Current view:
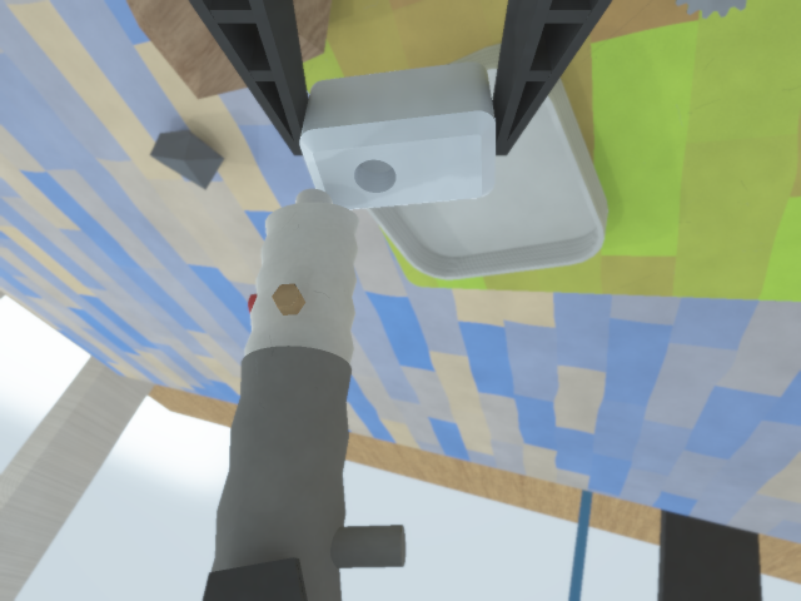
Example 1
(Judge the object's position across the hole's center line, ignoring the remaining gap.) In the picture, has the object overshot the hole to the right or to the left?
It has overshot to the left.

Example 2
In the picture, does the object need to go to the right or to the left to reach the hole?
It needs to go to the right.

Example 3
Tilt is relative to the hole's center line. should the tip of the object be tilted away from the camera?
yes

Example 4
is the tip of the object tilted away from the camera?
no

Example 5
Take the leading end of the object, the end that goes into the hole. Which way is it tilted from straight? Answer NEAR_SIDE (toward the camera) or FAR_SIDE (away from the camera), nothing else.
NEAR_SIDE

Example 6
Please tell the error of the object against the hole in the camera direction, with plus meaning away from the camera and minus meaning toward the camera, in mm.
+6 mm

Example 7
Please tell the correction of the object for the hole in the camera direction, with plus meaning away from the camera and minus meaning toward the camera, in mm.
-6 mm

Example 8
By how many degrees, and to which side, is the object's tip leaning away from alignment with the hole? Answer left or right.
2 degrees, left

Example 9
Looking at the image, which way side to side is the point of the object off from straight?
Left

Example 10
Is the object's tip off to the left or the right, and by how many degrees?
The left, 2°
